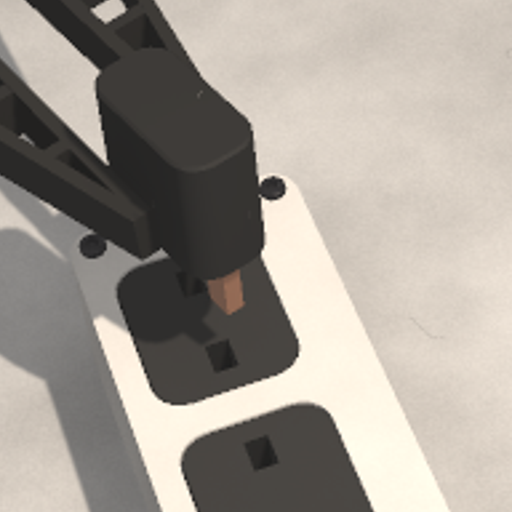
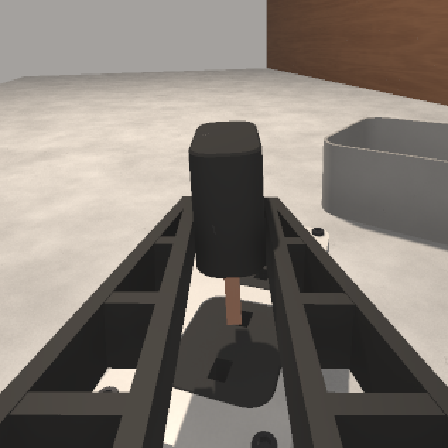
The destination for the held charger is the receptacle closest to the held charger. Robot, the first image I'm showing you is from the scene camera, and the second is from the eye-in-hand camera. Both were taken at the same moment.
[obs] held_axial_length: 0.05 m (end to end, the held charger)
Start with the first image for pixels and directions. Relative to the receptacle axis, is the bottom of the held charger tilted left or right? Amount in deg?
left, 1.3°
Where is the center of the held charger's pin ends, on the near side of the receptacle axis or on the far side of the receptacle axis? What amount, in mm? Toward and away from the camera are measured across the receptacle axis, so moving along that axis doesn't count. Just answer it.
near side, 1 mm
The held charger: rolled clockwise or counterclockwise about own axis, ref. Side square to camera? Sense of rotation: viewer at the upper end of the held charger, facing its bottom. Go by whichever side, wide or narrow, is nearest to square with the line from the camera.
counterclockwise
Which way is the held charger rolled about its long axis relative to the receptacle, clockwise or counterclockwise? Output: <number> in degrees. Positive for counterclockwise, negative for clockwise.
18.5
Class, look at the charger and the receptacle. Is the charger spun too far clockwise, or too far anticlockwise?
anticlockwise
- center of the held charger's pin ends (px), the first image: (196, 273)
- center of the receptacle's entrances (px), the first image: (206, 318)
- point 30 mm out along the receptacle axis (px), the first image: (189, 226)
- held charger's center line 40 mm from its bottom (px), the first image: (177, 139)
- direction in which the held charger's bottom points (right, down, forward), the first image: [0.04, 0.76, 0.65]
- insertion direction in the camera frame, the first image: [0.06, 0.74, 0.67]
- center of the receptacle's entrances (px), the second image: (232, 341)
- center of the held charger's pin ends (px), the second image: (234, 292)
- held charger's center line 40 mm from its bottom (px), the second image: (227, 167)
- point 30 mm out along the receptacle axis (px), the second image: (230, 253)
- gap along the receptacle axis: 16 mm
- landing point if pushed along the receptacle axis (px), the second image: (234, 340)
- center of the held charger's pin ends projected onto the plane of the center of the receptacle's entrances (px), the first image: (205, 322)
